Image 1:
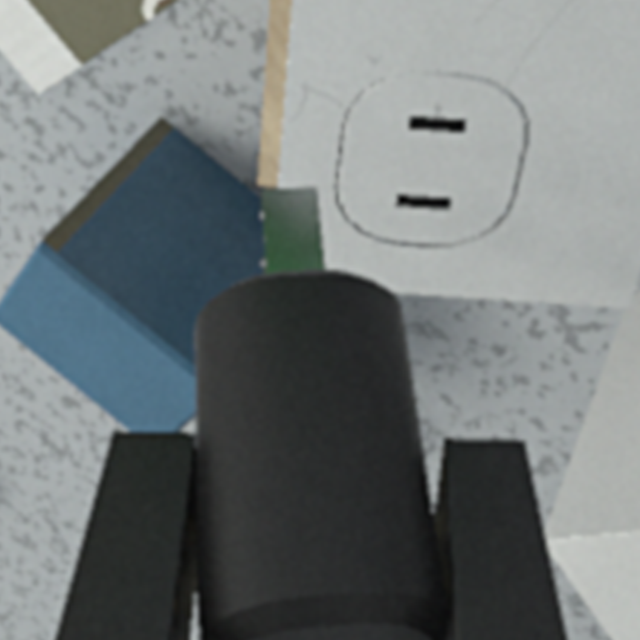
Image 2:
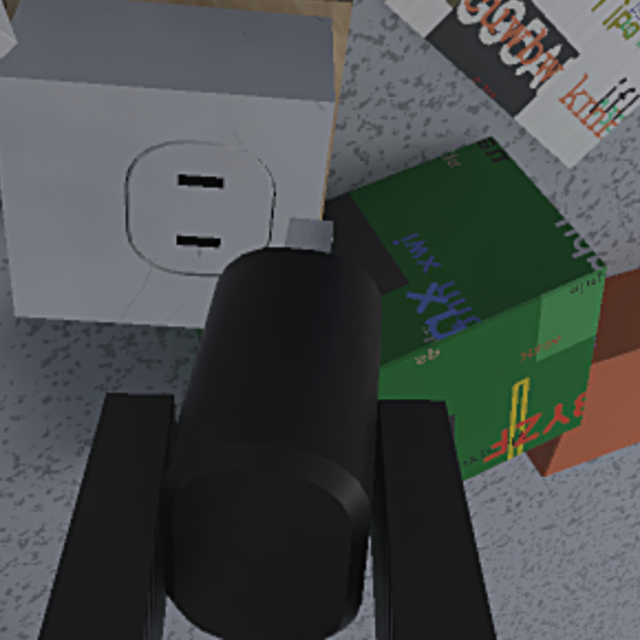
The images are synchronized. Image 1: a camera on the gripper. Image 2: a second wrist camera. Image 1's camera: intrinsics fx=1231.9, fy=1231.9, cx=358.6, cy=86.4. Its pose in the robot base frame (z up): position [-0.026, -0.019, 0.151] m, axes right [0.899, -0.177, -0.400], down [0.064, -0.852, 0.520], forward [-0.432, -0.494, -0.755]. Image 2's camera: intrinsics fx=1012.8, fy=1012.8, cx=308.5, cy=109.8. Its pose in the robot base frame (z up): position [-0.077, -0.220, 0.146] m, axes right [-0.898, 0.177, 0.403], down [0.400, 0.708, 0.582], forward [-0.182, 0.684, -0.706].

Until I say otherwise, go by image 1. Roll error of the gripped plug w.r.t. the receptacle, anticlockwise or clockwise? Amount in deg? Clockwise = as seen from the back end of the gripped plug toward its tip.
3° anticlockwise
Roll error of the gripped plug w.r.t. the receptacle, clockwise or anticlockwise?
anticlockwise
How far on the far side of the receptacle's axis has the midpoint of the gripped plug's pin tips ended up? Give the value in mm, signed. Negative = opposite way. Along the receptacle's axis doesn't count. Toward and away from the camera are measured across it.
0.4
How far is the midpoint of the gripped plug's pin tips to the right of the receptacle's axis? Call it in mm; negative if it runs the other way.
-17.1
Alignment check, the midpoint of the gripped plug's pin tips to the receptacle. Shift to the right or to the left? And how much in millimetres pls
17.1 mm right
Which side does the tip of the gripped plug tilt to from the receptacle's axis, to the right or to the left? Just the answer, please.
left
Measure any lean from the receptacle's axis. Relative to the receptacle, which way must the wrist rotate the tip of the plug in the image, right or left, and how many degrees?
Right, 6 degrees
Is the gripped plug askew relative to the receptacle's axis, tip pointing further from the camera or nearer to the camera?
nearer
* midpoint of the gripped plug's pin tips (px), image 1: [288, 225]
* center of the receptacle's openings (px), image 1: [430, 164]
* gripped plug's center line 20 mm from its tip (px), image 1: [300, 373]
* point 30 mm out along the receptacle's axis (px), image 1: [444, 352]
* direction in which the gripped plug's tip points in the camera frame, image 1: [-0.10, -0.71, 0.70]
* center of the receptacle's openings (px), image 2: [199, 212]
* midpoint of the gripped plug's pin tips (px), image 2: [309, 257]
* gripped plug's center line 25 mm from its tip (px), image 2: [290, 378]
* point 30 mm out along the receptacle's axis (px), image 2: [180, 368]
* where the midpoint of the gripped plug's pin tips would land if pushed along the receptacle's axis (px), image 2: [309, 209]
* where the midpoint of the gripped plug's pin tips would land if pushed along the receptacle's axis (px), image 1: [292, 167]
